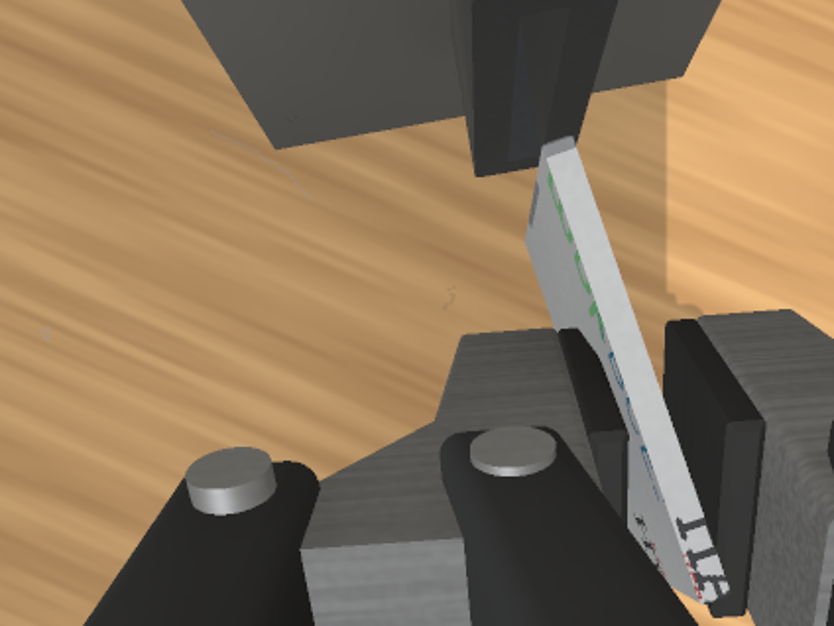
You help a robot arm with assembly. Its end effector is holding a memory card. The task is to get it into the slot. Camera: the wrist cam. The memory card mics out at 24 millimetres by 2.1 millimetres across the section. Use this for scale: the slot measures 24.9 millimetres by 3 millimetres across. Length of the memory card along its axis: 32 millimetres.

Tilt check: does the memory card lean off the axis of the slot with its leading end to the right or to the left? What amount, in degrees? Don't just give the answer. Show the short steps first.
Leading end at (543, 195)
30 mm back along its center line: (668, 555)
If it were straight, that would be at (606, 571)
The difference has a component of 63.5 px to the right
At about 12.96 px/mm, that's 63.5 / 12.96 = 4.9 mm
Its rear end leans asin(4.9 / 30) = 9° that way, so its leading end points to the left
Final answer: Left, 9 degrees
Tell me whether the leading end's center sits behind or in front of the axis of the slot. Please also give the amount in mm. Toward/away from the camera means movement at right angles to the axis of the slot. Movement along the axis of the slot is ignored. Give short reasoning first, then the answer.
Leading end at (543, 195), slot at (533, 99)
Gap along the axis ≈ 5.6 mm
Pushed straight in, it lands at (532, 125)
Its miss has a component of 25.8 px away from the viewer
Scale that way ≈ 5.01 px/mm
Offset = 25.8 / 5.01 = 5.1 mm
Final answer: Behind, 5.1 mm
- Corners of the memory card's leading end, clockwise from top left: (541, 144), (571, 133), (545, 231), (523, 239)
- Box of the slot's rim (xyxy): [507, 7, 570, 161]
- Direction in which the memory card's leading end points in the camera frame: [-0.32, -0.95, 0.01]
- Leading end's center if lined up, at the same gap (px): (545, 173)
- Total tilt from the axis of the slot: 9 degrees
